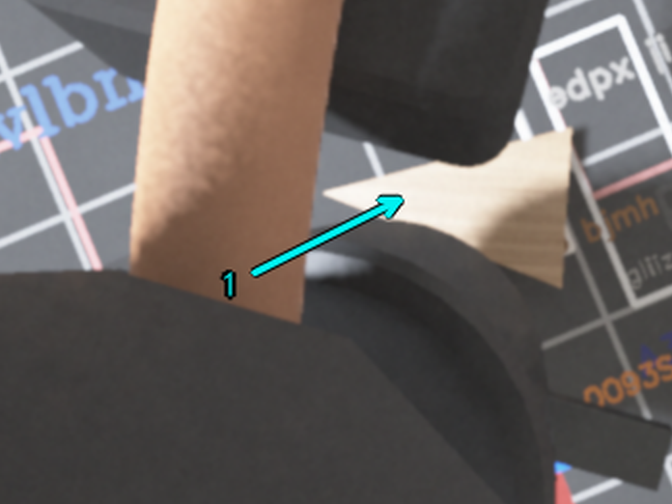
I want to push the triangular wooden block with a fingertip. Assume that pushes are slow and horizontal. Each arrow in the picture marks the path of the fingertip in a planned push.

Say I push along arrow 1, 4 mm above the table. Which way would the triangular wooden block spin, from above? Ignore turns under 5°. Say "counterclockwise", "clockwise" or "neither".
clockwise

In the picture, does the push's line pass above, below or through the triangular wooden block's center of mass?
Above it

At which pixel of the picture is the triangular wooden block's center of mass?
[486, 202]

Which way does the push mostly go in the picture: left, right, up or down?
right

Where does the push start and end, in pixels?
From [254, 272] to [399, 199]
